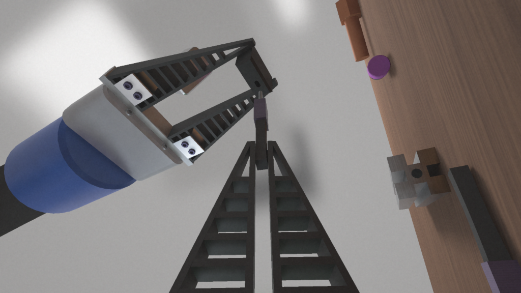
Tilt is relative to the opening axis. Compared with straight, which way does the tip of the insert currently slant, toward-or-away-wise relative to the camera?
Toward the camera
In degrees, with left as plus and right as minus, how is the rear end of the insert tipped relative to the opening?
-2°
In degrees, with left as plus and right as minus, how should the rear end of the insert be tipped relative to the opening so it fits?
+2°
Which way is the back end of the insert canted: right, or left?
It's canted right.
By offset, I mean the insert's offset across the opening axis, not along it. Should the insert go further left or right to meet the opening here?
left
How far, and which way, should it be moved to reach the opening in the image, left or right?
2 mm left
